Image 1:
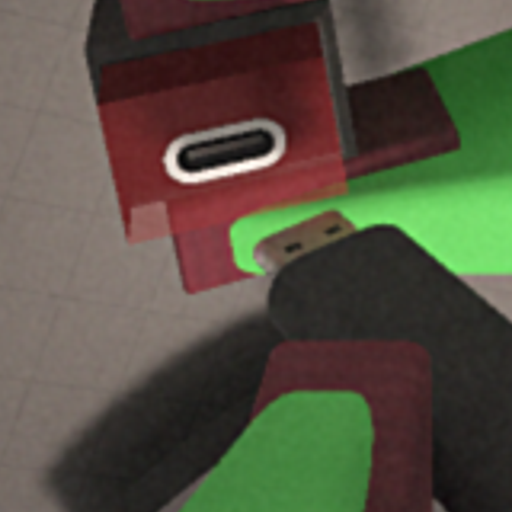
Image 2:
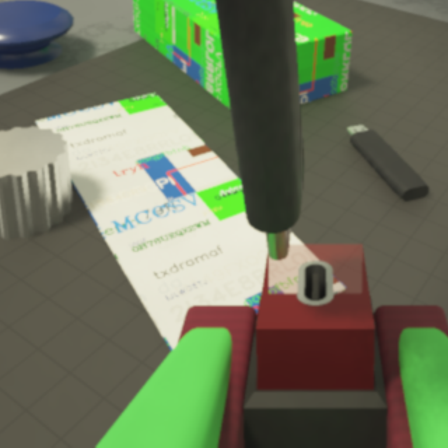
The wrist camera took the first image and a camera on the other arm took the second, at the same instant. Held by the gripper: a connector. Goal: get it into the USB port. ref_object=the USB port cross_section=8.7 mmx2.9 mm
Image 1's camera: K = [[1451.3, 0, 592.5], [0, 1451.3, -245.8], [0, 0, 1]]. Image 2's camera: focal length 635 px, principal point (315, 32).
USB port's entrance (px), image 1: (226, 150)
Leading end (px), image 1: (297, 235)
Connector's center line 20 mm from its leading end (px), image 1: (419, 351)
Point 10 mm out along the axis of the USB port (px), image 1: (226, 208)
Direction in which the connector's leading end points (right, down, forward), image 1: [-0.61, -0.17, 0.78]
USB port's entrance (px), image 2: (315, 281)
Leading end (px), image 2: (280, 233)
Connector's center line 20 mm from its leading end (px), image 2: (267, 104)
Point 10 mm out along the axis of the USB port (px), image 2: (315, 210)
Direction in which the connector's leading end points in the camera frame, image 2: [0.04, 0.84, 0.54]
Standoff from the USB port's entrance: 10 mm
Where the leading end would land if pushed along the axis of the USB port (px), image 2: (281, 304)
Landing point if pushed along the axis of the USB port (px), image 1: (291, 179)
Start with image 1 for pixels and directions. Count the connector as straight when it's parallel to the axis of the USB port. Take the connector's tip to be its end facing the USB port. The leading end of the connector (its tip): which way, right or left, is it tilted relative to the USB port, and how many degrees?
Left, 23°
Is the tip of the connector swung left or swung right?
It's swung left.
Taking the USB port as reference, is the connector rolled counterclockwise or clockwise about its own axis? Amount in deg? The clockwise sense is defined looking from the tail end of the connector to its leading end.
3 deg clockwise
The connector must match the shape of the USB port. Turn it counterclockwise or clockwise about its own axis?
Counterclockwise
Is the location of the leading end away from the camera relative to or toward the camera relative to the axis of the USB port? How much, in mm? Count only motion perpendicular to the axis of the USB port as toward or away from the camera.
4 mm away
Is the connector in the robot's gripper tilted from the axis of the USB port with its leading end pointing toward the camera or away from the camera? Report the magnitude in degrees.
1 deg away
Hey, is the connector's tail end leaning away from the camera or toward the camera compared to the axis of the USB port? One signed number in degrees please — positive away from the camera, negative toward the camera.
-1
